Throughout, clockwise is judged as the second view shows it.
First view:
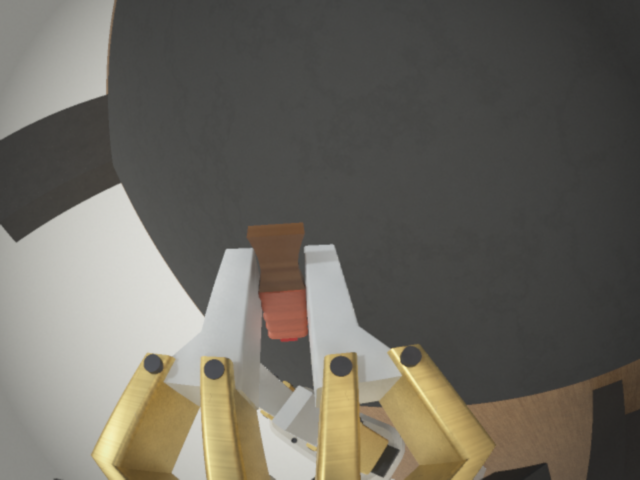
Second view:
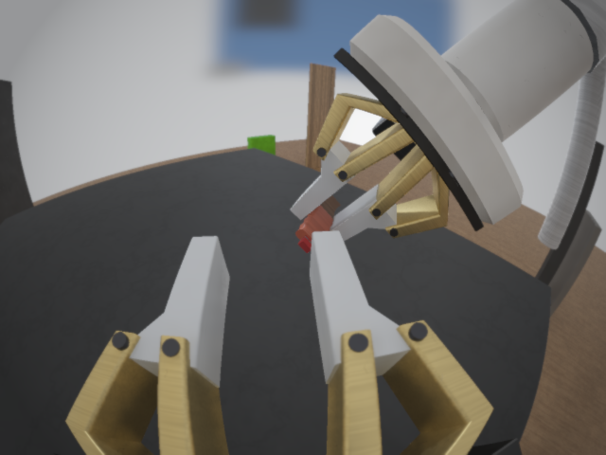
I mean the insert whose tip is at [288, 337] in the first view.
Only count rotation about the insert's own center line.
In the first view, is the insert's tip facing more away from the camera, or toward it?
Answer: Away
